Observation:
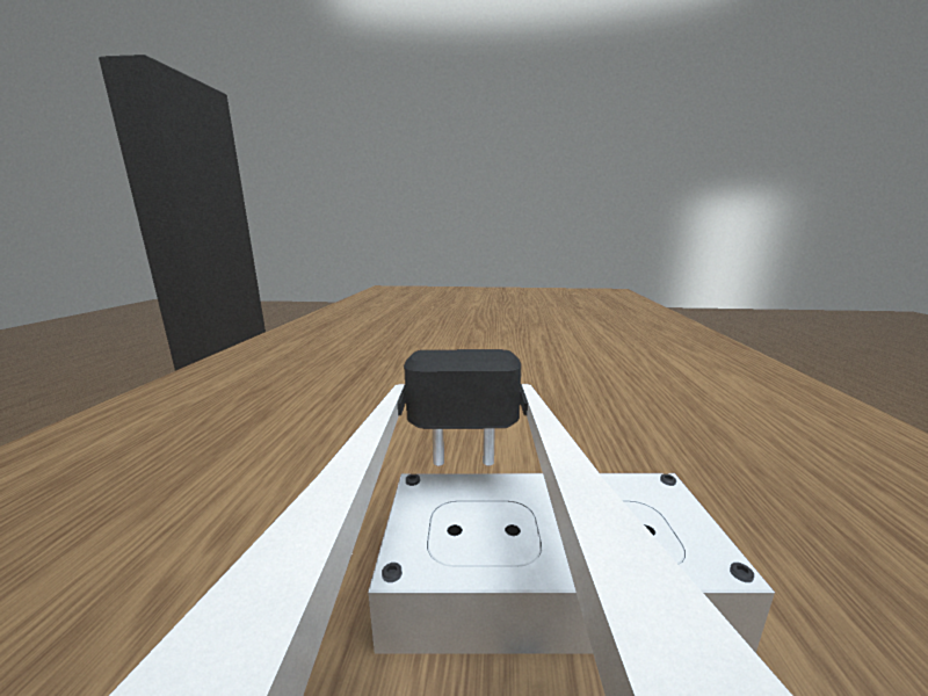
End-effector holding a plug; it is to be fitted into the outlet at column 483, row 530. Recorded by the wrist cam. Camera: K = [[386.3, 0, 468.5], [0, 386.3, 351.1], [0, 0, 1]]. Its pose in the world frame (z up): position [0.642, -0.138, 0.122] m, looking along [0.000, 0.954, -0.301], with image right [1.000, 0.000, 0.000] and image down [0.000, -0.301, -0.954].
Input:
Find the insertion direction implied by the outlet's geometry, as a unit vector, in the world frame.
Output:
[0.00, 0.00, -1.00]

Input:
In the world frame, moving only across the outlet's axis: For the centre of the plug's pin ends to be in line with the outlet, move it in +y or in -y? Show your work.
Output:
Move right ≈ 7.1 mm, along [1.00, -0.01, 0.00]
Move away from the camera ≈ -24.5 mm, along [0.01, 1.00, 0.00]
y: 7.1 × -0.01 + -24.5 × 1.0 = -24.6 mm
Final answer: -y

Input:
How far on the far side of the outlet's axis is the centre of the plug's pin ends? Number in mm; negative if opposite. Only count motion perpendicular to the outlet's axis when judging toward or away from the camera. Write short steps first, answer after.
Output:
Leading end at [463, 463], outlet at [483, 530]
Gap along the axis ≈ 9.0 mm
Pushed straight in, it lands at [463, 483]
Its miss has a component of 46.5 px away from the camera
Scale that way ≈ 1.9 px/mm
Offset = 46.5 / 1.9 = 24.5 mm
Final answer: 24.5

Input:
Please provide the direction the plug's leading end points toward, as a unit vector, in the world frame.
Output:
[0.00, 0.00, -1.00]

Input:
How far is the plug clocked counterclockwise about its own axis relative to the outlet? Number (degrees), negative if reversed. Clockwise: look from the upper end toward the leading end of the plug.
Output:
0

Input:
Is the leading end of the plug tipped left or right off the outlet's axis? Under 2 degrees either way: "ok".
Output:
ok

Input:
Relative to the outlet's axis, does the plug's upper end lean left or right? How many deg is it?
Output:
0 degrees

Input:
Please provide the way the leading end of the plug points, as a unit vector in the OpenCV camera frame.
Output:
[0.00, 0.95, 0.30]

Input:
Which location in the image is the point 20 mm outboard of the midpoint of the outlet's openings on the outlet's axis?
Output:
[484, 478]

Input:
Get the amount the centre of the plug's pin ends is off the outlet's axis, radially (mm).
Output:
25.5
